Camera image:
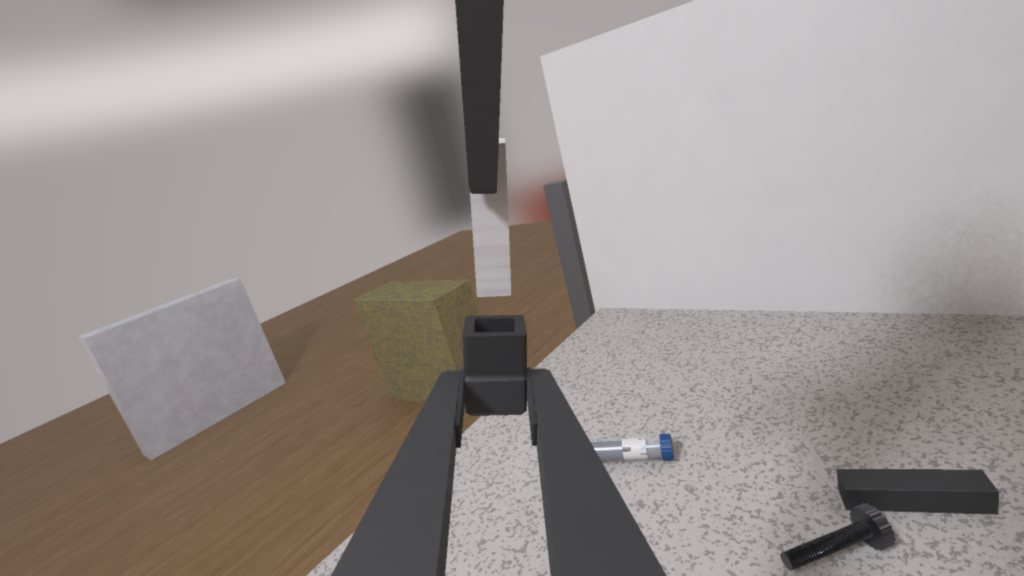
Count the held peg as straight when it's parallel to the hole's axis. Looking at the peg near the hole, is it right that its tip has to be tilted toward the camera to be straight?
Yes
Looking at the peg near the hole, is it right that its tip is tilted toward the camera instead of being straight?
No
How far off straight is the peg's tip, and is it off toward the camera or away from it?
8°, away from the camera
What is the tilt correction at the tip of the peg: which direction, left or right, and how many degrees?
Left, 2°
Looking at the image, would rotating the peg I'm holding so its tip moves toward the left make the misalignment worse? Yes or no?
No
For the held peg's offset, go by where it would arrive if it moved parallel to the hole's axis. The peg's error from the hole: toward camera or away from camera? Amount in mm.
Away from camera, 14 mm.
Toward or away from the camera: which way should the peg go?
Toward the camera
